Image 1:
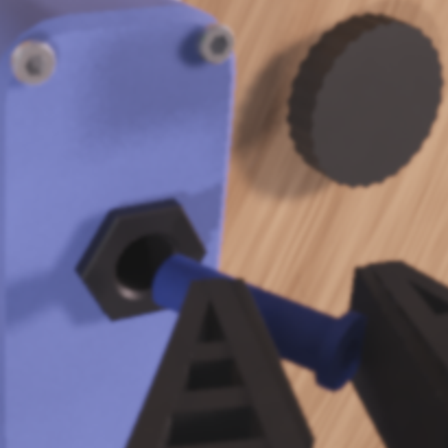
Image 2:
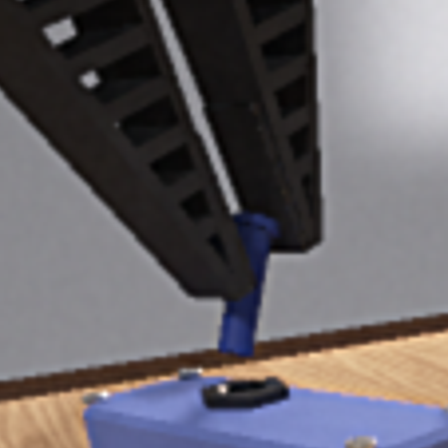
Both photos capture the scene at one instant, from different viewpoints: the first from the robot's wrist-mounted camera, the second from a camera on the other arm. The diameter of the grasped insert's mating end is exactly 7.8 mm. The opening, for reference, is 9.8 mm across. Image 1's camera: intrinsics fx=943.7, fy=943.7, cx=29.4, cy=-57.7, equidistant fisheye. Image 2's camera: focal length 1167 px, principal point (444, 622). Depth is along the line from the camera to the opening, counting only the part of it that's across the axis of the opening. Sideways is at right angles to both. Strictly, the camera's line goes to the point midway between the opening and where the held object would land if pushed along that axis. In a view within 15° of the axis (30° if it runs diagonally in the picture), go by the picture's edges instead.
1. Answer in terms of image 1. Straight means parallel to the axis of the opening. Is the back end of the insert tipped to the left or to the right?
right
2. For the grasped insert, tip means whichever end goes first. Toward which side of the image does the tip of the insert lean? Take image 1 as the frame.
Left
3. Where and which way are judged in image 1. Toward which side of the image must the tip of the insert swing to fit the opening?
Right
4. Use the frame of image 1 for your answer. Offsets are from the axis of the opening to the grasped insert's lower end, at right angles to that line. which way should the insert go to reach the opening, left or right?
left
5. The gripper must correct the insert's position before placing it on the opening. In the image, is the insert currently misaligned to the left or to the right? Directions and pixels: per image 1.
To the right
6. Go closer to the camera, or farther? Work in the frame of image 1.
Farther.
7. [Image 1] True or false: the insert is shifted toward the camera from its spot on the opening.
True
